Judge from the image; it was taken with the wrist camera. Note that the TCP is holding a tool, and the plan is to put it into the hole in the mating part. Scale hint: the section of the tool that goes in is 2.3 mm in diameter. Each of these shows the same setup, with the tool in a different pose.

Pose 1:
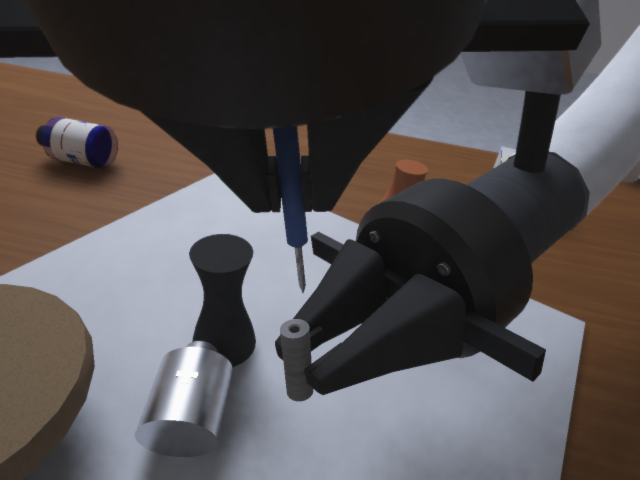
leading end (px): [303, 293]
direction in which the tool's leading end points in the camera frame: [0.06, 0.84, 0.53]
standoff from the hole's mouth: 7 mm

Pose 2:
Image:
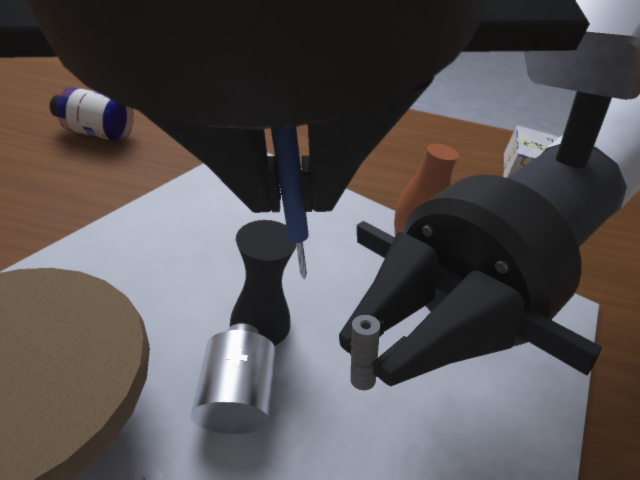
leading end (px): [304, 279]
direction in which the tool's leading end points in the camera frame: [0.06, 0.73, 0.68]
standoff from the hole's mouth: 11 mm

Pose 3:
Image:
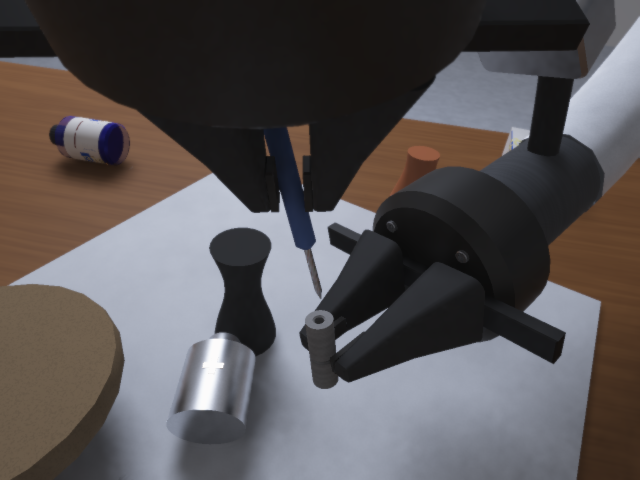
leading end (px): [320, 298]
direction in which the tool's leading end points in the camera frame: [0.22, 0.88, 0.42]
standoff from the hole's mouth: 8 mm

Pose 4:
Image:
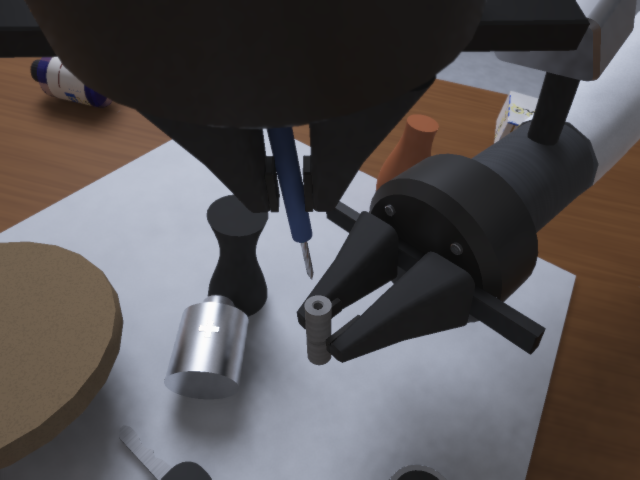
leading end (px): [311, 279]
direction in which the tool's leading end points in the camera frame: [0.12, 0.73, 0.67]
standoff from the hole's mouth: 9 mm

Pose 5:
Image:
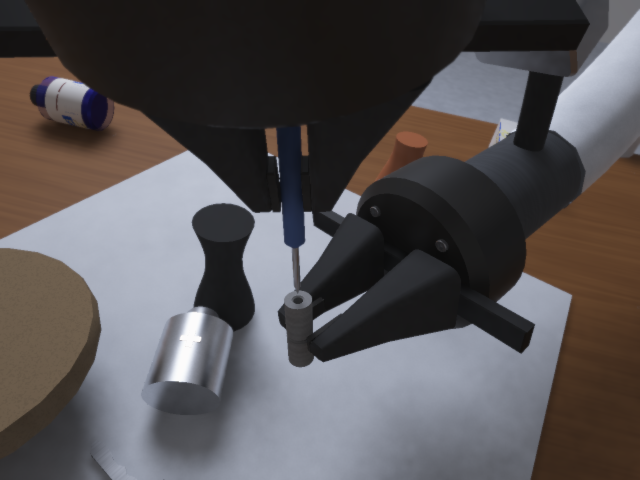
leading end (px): [297, 293]
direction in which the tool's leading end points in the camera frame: [0.01, 0.85, 0.53]
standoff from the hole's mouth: 3 mm

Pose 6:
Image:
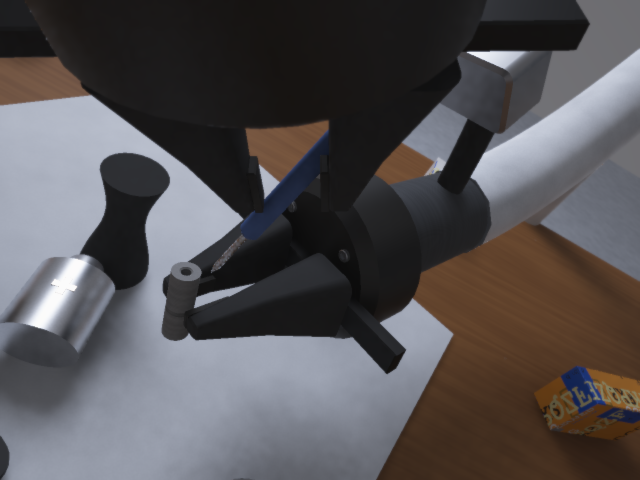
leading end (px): [211, 272]
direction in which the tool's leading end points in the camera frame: [-0.66, 0.63, 0.41]
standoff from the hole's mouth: 2 mm

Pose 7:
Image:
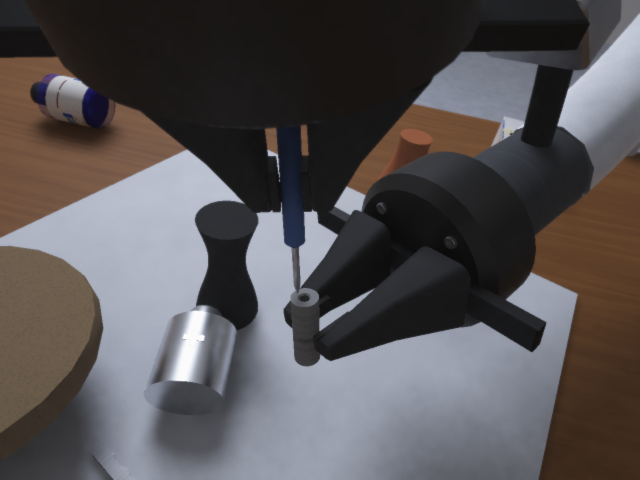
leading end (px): [297, 293]
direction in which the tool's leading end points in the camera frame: [0.01, 0.85, 0.53]
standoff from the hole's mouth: 0 mm

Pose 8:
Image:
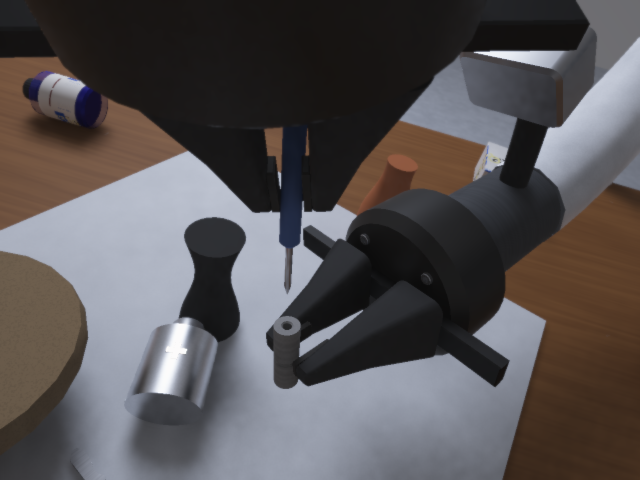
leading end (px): [287, 294]
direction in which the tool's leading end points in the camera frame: [-0.08, 0.85, 0.52]
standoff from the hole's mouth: 14 mm
